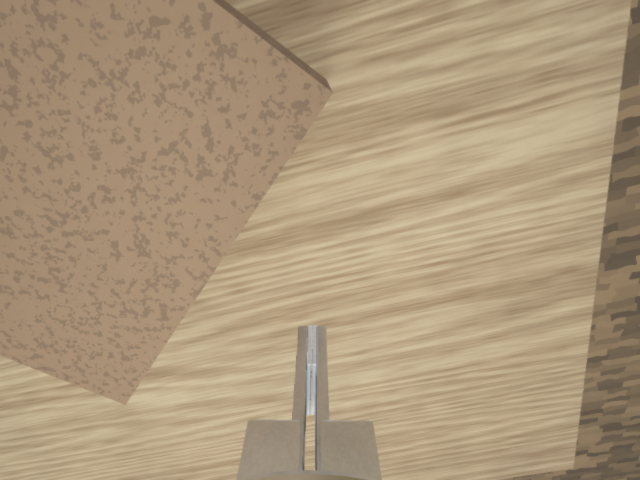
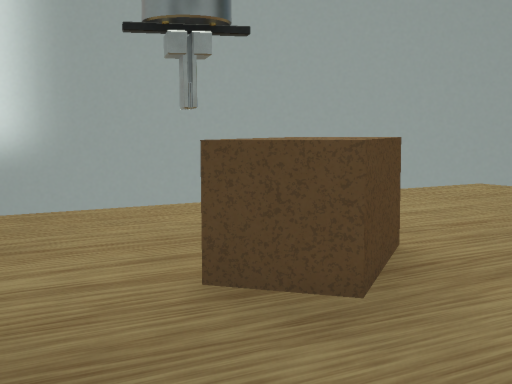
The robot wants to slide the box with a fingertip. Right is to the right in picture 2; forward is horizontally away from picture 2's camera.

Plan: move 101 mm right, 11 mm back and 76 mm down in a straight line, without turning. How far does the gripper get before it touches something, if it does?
About 43 mm
